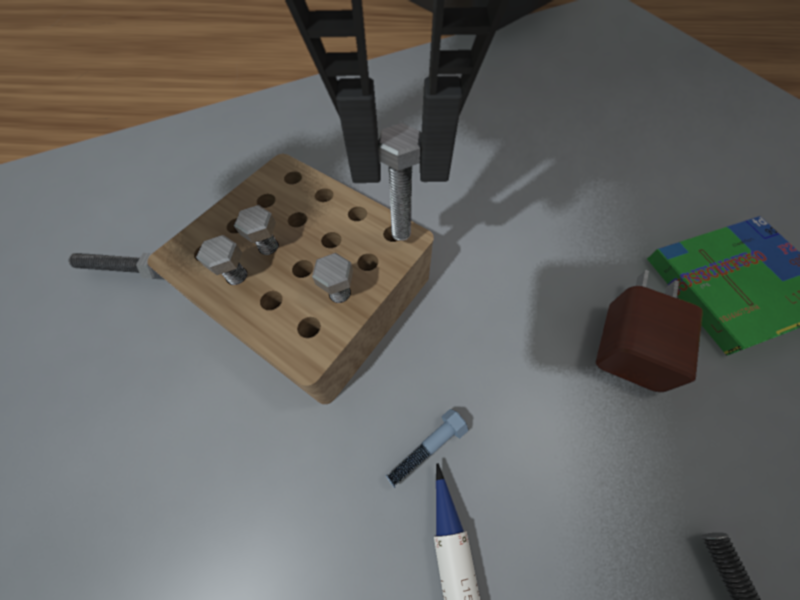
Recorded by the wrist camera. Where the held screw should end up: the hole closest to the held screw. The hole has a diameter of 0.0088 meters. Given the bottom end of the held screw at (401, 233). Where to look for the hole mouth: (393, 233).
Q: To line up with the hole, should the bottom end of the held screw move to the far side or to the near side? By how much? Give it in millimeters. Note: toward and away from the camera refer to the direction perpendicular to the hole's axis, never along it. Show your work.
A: Leading end at (401, 233), hole at (393, 233)
Gap along the axis ≈ 6.1 mm
Pushed straight in, it lands at (401, 242)
Its miss has a component of 9.0 px to the near side
Scale that way ≈ 1.87 px/mm
Offset = 9.0 / 1.87 = 4.8 mm
So: Far side, 4.8 mm
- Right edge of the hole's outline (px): (403, 233)
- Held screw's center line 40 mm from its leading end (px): (400, 150)
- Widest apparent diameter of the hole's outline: 20 px
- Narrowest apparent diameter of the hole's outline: 16 px
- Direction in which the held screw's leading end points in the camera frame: [0.01, 0.47, 0.88]
